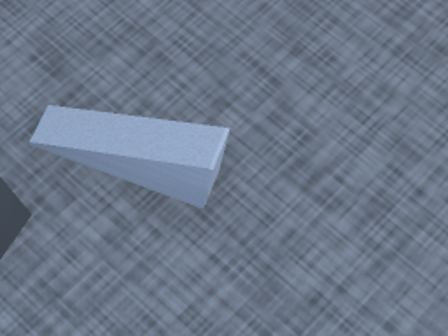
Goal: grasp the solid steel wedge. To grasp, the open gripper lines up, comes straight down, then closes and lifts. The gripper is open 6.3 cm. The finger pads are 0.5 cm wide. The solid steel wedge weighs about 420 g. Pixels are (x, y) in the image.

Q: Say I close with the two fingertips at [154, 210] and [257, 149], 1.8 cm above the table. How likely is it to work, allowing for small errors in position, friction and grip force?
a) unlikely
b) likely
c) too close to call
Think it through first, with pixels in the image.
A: Way in: clear.
The fingers overlap it by 2.3 cm from their tips.
They meet a corner or a slope.
That's too steep for friction to hold.
Answer: a
